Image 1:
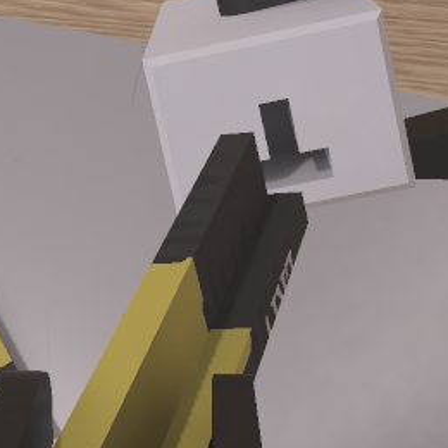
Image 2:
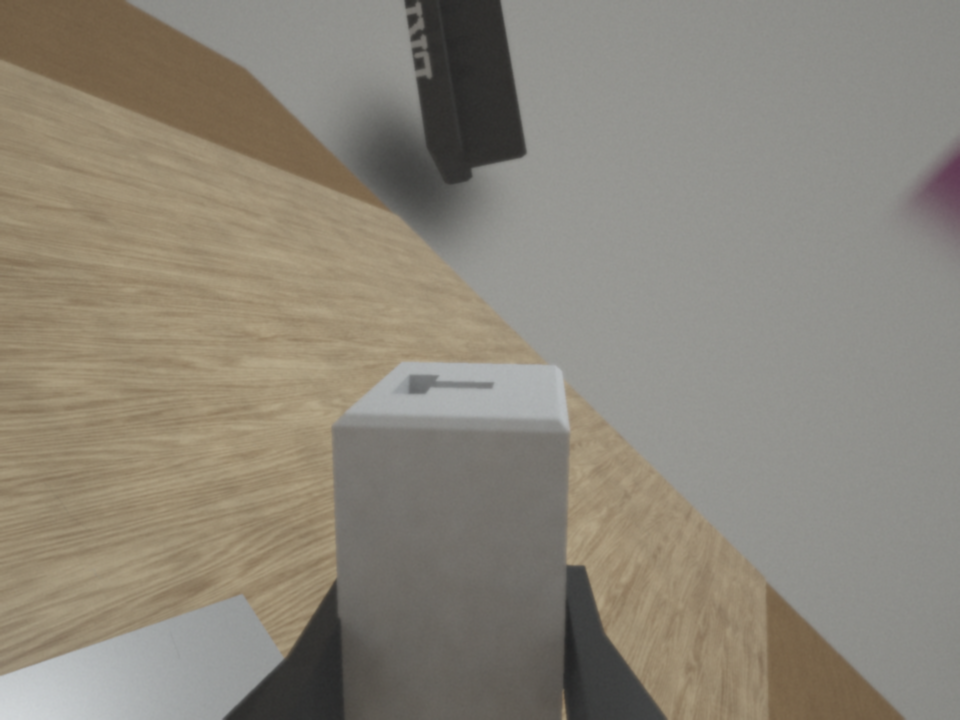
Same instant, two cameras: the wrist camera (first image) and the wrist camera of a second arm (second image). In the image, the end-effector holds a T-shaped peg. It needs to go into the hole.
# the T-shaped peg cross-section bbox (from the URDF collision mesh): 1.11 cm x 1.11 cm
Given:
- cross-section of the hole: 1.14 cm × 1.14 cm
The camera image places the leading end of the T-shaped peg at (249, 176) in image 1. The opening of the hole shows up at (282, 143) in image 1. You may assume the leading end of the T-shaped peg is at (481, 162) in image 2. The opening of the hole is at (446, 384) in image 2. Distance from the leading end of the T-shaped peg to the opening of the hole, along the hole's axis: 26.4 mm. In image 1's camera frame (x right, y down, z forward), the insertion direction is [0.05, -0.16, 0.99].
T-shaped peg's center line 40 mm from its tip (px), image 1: (134, 426)
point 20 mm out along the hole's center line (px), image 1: (292, 185)
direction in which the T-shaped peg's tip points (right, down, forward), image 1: [0.29, -0.39, 0.88]
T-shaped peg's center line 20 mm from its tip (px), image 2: (456, 10)
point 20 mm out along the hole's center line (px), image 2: (445, 215)
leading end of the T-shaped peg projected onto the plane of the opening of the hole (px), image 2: (480, 377)
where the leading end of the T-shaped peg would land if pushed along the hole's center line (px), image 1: (243, 122)

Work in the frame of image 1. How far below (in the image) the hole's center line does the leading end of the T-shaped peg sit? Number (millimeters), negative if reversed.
-2.7

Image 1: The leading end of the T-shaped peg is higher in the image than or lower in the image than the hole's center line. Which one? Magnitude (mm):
higher, 2.7 mm

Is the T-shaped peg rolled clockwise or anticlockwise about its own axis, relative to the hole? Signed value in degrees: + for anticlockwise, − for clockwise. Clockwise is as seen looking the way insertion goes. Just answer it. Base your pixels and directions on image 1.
-1

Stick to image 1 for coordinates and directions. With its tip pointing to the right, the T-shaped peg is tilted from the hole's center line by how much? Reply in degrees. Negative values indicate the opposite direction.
14

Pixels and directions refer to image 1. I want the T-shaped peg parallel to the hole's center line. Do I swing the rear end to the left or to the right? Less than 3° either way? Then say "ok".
right

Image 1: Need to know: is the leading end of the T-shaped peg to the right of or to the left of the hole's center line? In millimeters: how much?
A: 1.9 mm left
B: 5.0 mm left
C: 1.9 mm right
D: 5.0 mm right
B

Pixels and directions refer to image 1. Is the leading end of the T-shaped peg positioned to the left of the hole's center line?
yes

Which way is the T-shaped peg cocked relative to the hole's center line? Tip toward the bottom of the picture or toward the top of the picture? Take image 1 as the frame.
up

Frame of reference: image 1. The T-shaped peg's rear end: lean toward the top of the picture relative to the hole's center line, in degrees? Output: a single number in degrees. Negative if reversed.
-14
